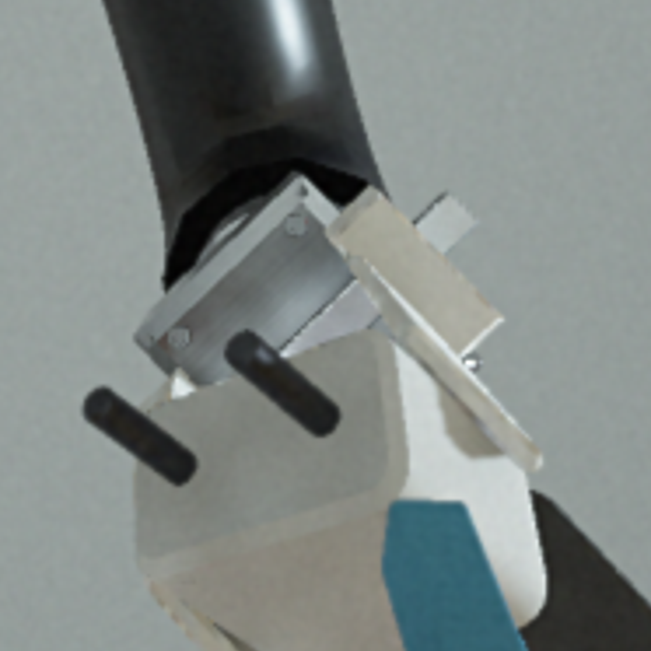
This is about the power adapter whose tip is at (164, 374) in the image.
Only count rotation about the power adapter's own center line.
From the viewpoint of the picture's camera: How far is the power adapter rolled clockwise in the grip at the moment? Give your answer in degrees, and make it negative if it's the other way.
29
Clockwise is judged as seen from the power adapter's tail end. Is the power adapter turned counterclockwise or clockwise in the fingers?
counterclockwise
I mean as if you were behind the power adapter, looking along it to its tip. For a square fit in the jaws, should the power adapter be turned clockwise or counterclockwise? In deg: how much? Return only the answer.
29 degrees clockwise
